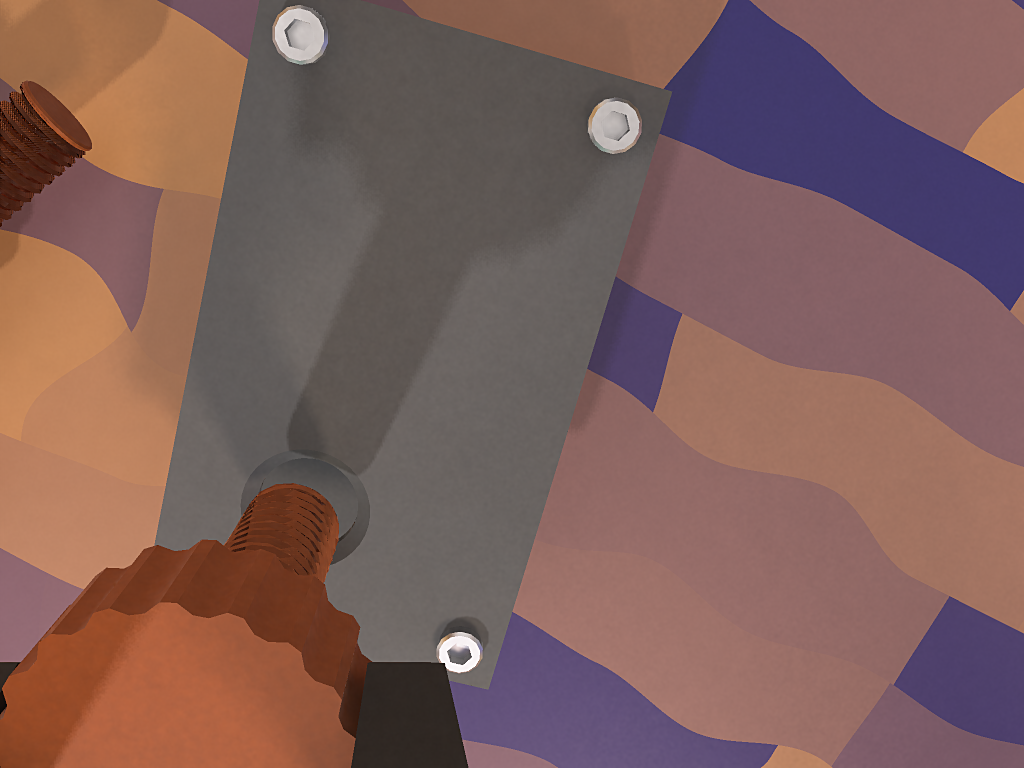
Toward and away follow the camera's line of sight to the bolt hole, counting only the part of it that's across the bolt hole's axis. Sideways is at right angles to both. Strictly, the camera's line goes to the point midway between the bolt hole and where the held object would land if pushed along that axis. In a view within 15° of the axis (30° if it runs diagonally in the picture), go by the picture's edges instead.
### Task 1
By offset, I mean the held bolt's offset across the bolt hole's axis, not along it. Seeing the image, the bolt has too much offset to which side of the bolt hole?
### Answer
The left
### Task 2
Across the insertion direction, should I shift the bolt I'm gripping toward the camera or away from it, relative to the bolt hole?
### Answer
I should shift it away from the camera.
